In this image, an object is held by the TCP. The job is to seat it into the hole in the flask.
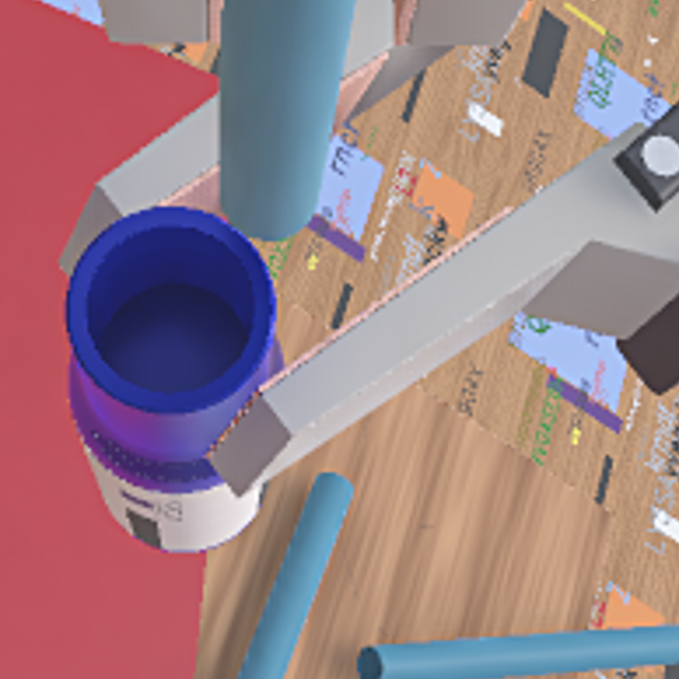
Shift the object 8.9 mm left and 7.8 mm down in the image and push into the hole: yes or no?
Yes. It's already straight, so go ahead.

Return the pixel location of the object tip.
(268, 191)

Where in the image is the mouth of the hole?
(170, 308)

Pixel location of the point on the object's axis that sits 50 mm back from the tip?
(284, 37)

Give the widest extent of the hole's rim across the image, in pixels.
170 px

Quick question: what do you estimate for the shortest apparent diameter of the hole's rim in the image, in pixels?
166 px

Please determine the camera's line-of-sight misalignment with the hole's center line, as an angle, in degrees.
10°

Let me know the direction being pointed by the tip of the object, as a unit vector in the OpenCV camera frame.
[-0.03, 0.26, 0.96]

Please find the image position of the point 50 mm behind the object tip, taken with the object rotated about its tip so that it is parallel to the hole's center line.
(284, 37)

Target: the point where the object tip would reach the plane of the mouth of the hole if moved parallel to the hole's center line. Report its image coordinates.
(265, 228)

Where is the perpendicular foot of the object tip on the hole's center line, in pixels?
(168, 276)
